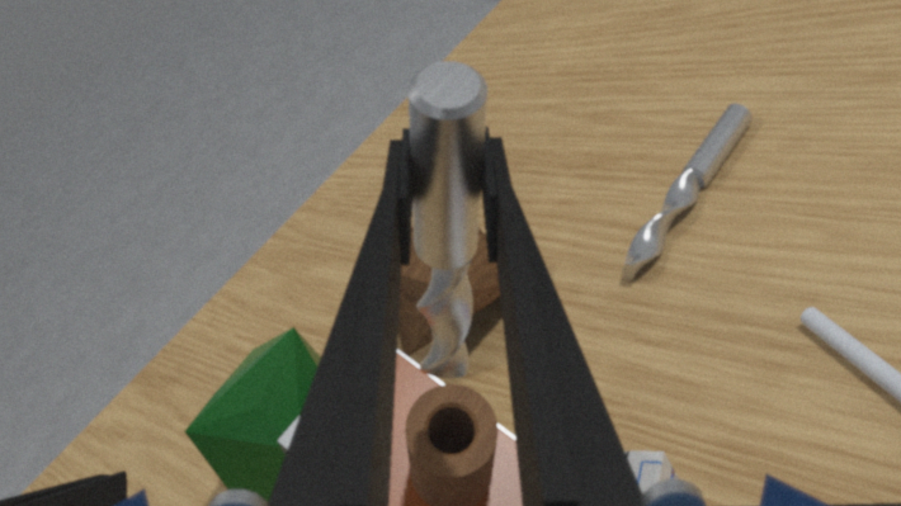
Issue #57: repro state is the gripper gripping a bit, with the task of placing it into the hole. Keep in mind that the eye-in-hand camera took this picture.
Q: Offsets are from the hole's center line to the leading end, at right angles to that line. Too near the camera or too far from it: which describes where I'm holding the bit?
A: Too far from it.

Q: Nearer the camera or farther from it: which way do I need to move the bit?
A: Nearer the camera.

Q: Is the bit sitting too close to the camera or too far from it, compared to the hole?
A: Too far

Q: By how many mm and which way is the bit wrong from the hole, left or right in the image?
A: 1.9 mm left

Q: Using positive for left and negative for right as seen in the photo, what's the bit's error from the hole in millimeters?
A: +1.9 mm

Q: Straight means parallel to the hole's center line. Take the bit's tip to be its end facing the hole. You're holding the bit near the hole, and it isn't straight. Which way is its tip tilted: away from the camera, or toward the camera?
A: toward

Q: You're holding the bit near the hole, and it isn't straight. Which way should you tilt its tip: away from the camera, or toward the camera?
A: away

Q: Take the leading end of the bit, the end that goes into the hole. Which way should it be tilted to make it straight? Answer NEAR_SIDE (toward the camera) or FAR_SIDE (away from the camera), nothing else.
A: FAR_SIDE
